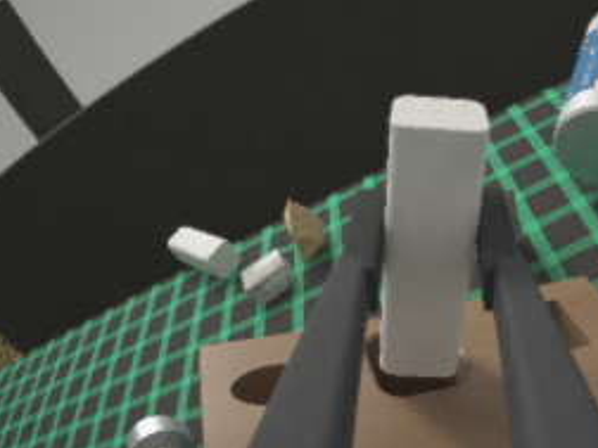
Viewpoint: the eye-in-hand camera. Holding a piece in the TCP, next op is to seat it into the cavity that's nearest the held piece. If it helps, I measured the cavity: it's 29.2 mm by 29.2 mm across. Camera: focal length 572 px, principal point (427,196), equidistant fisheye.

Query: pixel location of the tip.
(418,350)
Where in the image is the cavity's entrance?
(416,357)
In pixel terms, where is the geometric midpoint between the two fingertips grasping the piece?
(429,207)
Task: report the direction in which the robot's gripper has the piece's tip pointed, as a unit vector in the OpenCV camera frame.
[-0.07, 0.89, 0.46]
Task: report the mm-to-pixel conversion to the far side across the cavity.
2.2
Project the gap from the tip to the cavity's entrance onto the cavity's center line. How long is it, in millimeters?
5.1 mm
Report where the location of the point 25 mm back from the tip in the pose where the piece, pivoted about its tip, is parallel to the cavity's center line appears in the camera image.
(420,288)
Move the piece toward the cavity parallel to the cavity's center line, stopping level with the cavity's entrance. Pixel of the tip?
(418,362)
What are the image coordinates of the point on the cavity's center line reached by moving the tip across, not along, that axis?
(416,346)
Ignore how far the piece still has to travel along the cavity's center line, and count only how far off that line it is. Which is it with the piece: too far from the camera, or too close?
Too close to the camera, 2.2 mm.
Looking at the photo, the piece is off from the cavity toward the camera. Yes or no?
Yes
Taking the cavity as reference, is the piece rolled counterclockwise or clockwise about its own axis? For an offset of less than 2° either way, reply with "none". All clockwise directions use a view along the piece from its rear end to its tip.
Clockwise
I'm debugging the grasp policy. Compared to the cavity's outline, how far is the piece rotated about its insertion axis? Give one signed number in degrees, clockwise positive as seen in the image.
19°
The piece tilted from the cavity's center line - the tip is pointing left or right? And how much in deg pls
3° left
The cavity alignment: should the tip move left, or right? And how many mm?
0.7 mm left
